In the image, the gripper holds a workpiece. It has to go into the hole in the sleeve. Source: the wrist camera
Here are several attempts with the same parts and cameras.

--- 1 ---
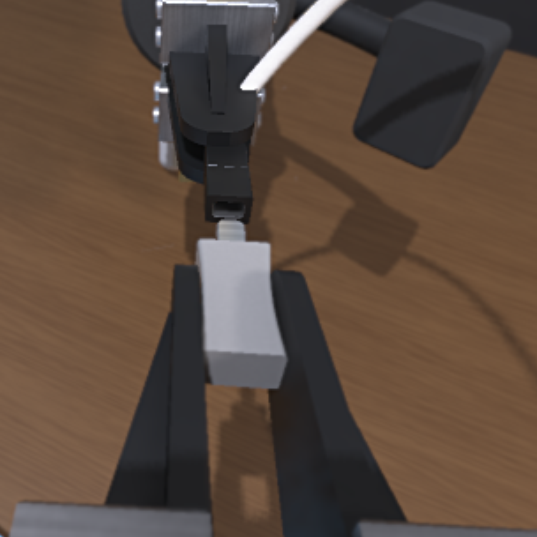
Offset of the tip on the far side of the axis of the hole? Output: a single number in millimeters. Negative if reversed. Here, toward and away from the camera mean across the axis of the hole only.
0
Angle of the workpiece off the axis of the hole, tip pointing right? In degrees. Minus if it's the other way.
0
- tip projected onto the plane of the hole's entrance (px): (228, 209)

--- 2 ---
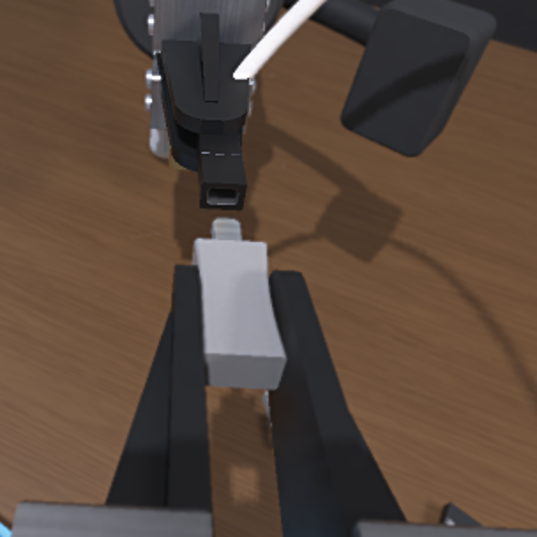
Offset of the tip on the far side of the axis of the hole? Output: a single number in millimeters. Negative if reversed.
0
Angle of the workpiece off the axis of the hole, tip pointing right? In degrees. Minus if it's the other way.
0
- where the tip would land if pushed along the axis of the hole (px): (222, 196)

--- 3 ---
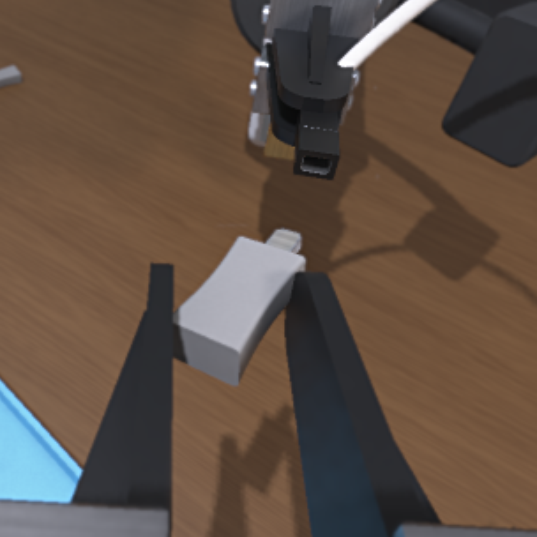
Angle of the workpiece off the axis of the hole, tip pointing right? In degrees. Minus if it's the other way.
20
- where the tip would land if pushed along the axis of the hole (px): (295, 163)
